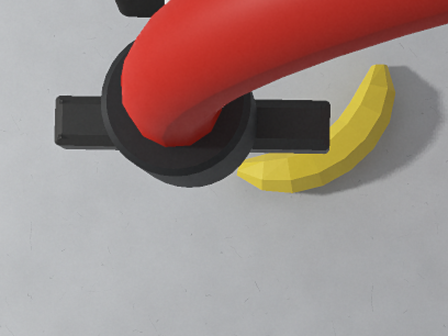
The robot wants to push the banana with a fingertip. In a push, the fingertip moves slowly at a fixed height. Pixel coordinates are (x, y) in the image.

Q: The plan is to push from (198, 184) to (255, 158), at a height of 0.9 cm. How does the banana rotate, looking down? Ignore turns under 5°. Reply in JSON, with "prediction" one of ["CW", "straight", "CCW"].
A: {"prediction": "straight"}
